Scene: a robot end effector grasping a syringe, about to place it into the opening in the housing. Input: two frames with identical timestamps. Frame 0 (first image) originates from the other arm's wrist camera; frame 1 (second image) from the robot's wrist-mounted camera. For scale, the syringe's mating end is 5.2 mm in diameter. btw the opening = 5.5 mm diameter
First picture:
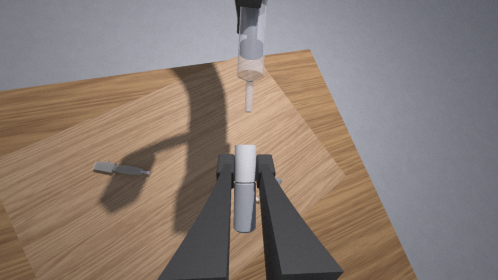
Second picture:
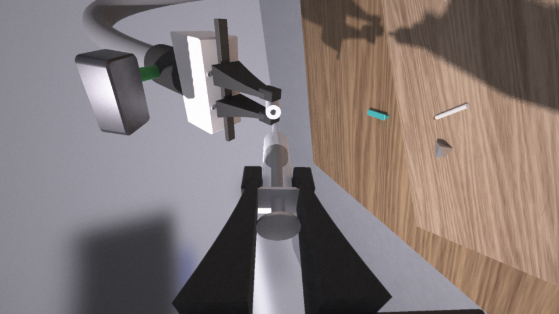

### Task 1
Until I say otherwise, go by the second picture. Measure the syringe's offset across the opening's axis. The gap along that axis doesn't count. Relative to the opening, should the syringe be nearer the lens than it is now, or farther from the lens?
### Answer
Nearer

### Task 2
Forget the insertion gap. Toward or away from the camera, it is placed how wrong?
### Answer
Too far away from the camera

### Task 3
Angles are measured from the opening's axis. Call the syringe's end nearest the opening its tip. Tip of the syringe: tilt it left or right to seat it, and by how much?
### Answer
Left by 2°

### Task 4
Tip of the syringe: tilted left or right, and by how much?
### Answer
Right by 2°

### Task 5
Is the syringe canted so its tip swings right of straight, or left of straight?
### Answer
Right

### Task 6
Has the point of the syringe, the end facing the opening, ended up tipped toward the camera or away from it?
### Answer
Toward the camera

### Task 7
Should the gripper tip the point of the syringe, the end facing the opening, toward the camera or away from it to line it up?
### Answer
Away from it
